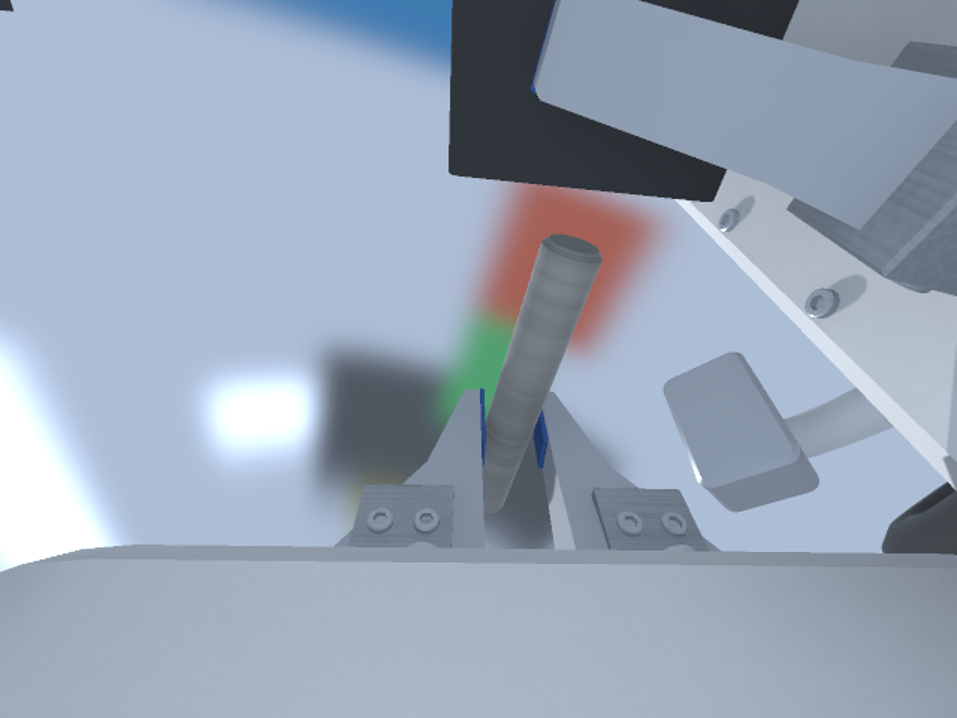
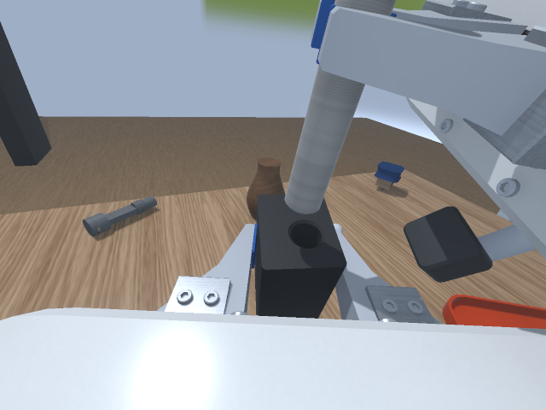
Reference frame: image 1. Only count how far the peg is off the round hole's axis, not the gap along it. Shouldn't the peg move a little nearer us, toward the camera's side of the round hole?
Yes
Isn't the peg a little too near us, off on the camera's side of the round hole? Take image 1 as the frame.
No
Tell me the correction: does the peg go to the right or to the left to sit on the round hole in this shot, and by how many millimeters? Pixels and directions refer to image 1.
To the right, 1.0 millimeters
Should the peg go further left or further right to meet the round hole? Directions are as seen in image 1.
right
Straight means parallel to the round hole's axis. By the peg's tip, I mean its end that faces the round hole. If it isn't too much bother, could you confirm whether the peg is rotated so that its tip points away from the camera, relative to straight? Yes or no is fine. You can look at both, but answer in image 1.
Yes
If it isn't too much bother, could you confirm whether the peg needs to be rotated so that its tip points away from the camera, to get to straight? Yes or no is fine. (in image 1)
No
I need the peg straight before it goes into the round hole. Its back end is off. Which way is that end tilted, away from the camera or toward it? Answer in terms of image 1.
Toward the camera.
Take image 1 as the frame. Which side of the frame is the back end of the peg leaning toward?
Left
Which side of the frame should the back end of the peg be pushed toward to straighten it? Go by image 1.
Right
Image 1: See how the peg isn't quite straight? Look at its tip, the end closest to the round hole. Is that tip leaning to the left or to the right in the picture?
Right
